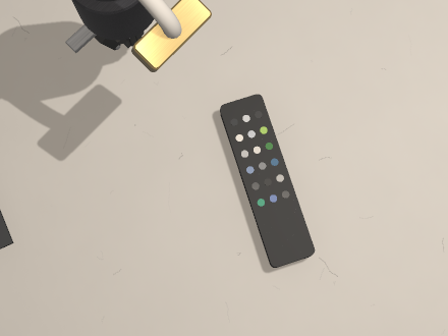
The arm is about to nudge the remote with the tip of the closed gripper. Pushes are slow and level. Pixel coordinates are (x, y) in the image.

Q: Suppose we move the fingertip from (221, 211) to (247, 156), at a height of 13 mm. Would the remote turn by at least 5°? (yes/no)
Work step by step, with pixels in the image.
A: In the image, it goes mostly up.
The center of mass is at (266, 179).
The push's line passes left of the center of mass.
Pushing up, left of the center of mass, turns it clockwise.
Answer: yes
